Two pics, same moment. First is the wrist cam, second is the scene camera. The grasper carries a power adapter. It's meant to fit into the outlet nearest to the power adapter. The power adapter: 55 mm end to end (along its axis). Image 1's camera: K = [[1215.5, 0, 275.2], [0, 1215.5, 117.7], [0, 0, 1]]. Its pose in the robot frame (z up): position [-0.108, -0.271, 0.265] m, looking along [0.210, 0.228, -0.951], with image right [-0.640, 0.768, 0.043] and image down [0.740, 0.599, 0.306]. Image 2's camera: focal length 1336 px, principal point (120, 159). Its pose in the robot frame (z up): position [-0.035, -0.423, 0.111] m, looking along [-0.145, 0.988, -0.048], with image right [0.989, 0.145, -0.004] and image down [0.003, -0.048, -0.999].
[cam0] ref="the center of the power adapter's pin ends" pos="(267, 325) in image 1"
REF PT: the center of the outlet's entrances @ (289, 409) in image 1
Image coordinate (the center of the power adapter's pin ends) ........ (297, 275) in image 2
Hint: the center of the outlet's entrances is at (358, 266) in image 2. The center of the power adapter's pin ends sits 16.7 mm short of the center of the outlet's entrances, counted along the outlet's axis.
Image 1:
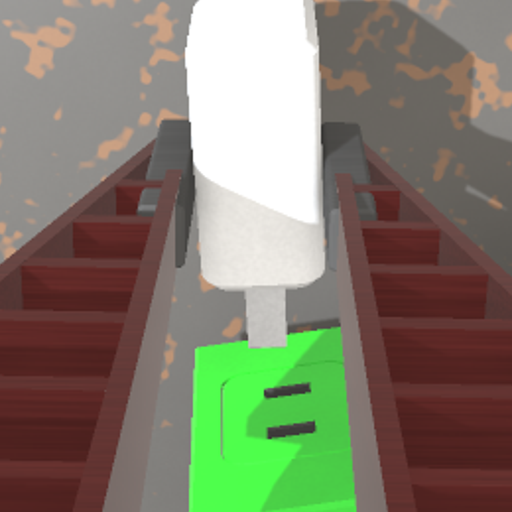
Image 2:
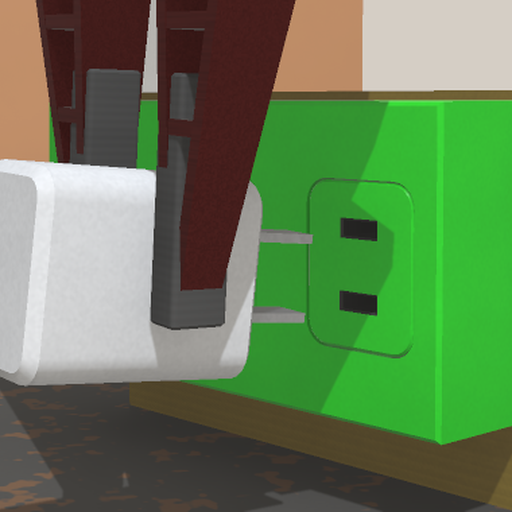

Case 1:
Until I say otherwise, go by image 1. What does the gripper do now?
Swing the power adapter's tail end 5.1° left and 5.6° away from the camera, pivoting on its tip. Roll it 2.5° counterclockwise, as seen from its tail end. Shift the power adapter 1.4 mm right. Then push it straight in.
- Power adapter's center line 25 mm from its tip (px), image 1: (261, 192)
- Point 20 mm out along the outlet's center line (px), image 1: (273, 306)
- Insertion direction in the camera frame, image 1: [0.14, 0.94, 0.31]
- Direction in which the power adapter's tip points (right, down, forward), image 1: [0.04, 0.92, 0.40]
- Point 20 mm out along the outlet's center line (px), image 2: (276, 276)
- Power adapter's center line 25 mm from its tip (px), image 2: (173, 273)
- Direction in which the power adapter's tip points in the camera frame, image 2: [0.83, 0.06, 0.56]
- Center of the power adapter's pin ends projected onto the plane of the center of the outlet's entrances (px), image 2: (364, 267)
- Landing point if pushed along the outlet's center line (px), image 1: (281, 410)
